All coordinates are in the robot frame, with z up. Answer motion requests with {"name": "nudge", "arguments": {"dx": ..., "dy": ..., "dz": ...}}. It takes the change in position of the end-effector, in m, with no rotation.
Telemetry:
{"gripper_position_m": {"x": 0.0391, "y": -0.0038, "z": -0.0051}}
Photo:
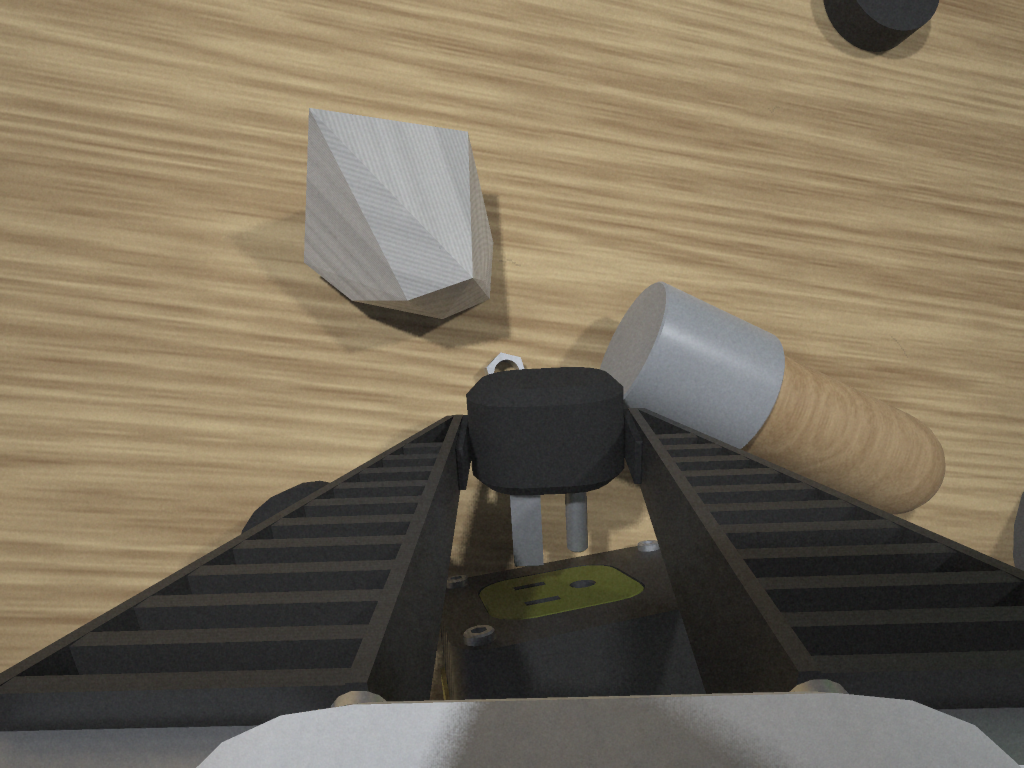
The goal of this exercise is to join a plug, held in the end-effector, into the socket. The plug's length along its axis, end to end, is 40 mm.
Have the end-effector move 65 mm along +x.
{"name": "nudge", "arguments": {"dx": 0.0650, "dy": 0.0000, "dz": 0.0000}}
